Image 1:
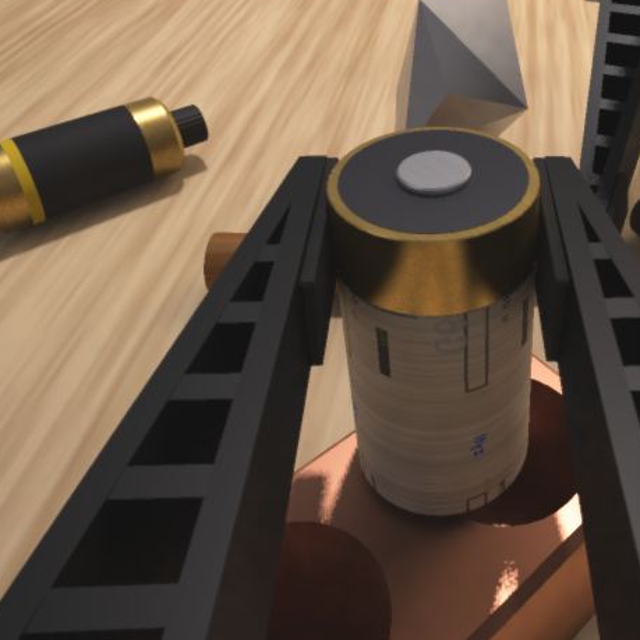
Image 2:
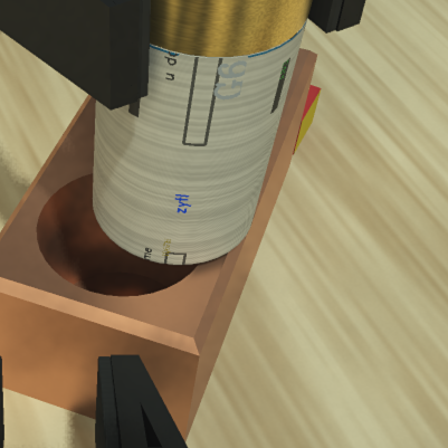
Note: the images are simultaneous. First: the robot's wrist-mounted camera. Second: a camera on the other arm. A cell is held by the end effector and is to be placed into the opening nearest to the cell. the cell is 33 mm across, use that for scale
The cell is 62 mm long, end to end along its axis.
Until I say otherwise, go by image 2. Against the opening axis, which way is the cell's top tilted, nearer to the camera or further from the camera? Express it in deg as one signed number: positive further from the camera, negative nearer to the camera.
-0.9

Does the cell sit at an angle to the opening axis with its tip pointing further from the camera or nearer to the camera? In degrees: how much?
0.9 degrees further

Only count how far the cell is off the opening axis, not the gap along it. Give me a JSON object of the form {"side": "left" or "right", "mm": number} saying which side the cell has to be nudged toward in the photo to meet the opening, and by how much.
{"side": "left", "mm": 10}

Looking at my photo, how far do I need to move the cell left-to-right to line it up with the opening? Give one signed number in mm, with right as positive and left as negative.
-10 mm

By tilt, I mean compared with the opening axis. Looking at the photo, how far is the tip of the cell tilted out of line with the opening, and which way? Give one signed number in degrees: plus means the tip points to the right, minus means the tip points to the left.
-1.9°

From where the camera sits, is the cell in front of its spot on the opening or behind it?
behind

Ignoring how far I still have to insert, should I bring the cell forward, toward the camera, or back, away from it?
I should bring it forward.

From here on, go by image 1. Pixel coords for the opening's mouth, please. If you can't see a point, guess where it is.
[502, 442]

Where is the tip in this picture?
[443, 438]

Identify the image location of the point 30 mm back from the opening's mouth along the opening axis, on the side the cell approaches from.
[508, 333]

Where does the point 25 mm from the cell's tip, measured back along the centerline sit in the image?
[440, 345]

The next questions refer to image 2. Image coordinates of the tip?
[173, 203]

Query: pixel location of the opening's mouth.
[122, 229]

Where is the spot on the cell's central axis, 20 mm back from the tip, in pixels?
[184, 127]

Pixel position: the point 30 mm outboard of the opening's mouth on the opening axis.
[126, 108]

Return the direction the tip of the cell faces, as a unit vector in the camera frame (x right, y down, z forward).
[-0.04, 0.57, 0.82]

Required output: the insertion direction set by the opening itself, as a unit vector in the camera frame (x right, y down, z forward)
[-0.01, 0.59, 0.81]

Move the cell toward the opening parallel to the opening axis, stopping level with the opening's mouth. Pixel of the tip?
[172, 209]

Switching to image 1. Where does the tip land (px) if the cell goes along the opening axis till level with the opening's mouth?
[443, 444]

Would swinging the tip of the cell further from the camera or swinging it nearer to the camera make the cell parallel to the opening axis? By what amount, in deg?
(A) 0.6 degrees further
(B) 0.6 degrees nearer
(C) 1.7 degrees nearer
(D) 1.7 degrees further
D

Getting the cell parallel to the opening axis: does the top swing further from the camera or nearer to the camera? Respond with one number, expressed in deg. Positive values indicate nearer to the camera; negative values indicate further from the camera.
1.7
